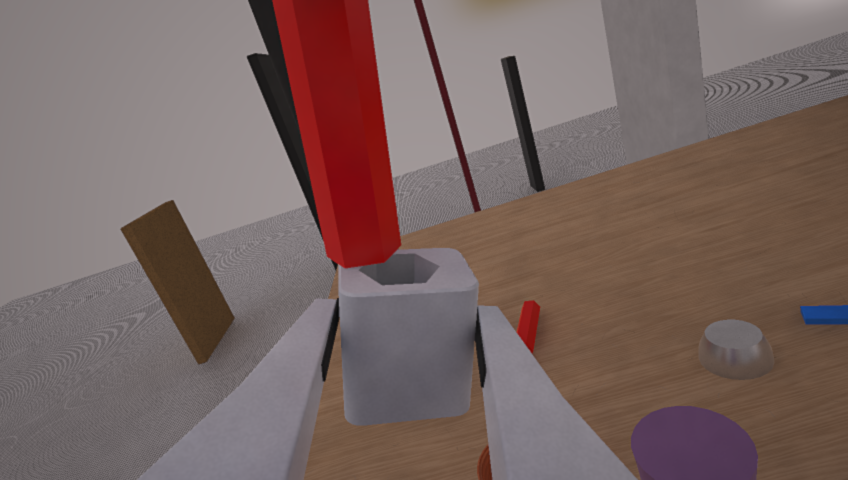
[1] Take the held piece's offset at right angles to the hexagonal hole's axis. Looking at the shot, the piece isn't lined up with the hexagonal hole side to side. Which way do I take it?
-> Right
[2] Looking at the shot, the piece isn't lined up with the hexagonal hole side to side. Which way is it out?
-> Left
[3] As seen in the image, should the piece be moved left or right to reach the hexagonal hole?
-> Right
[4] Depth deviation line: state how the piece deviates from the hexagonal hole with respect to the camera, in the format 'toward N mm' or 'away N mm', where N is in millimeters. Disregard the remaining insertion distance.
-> away 9.0 mm
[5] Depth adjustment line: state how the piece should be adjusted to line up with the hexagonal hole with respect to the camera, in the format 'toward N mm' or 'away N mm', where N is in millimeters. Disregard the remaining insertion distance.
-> toward 9.0 mm
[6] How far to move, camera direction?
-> 9.0 mm toward the camera.
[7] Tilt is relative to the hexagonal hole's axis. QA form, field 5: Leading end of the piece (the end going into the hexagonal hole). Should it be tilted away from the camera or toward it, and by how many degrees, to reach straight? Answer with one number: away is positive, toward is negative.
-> -3°
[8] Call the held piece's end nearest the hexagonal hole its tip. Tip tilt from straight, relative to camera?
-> 3° away from the camera.
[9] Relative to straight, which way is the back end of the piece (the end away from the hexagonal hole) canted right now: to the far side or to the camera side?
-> Camera side
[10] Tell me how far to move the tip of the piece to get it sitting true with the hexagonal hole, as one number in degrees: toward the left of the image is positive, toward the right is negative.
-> 7°
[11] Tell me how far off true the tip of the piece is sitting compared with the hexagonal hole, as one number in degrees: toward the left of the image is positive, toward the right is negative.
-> -7°
